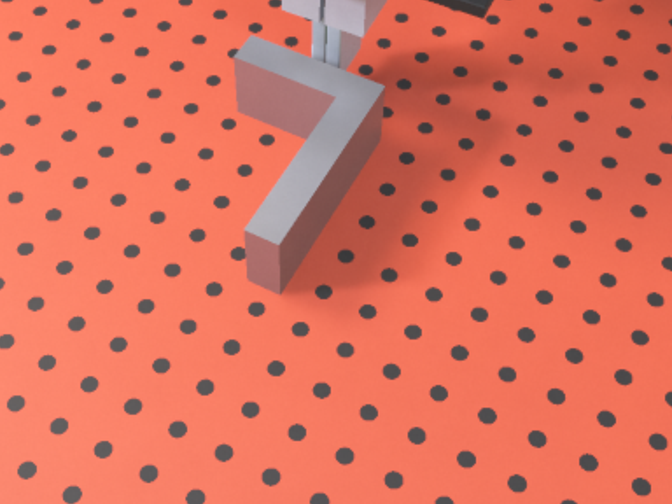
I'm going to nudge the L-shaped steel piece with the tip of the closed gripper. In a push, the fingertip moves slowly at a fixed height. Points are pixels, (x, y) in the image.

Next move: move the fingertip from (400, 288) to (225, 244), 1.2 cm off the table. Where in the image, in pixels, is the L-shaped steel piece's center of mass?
(308, 149)

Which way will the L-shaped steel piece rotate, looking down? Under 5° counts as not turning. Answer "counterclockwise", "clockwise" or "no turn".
clockwise
